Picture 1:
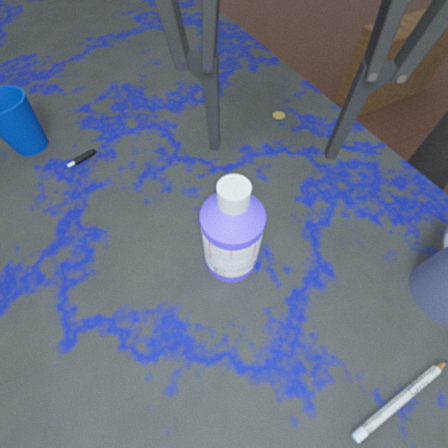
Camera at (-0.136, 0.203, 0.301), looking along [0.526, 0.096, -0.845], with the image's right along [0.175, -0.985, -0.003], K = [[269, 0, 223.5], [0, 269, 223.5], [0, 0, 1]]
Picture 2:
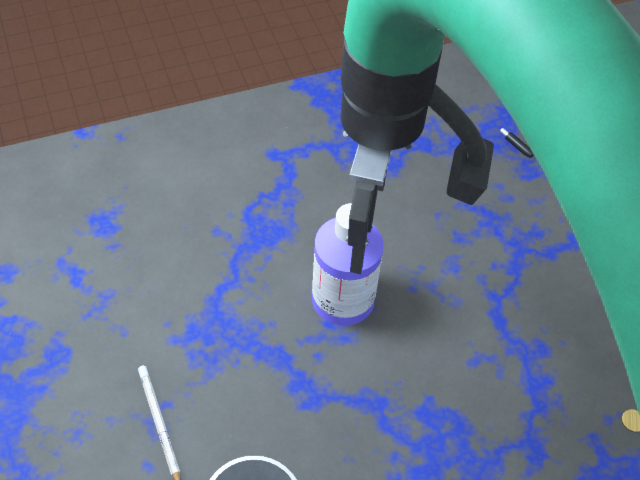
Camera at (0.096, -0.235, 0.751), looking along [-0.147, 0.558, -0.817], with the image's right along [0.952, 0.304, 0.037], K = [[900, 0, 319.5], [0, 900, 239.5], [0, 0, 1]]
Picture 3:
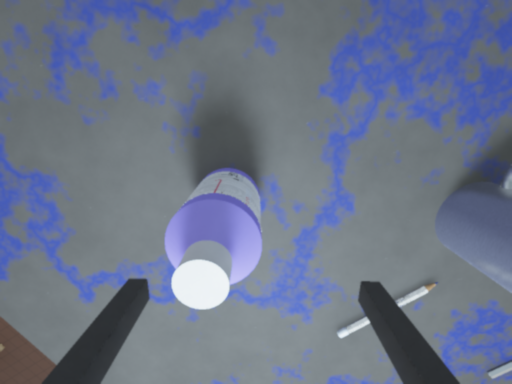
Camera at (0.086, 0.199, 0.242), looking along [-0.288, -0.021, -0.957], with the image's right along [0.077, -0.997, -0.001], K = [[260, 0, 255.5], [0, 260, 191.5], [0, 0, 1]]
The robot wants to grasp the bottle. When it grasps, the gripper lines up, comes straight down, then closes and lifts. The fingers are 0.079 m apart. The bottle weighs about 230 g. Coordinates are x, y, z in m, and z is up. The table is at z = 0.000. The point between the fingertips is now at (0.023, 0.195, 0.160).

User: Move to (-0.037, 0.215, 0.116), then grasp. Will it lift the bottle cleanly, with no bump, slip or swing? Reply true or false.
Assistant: false
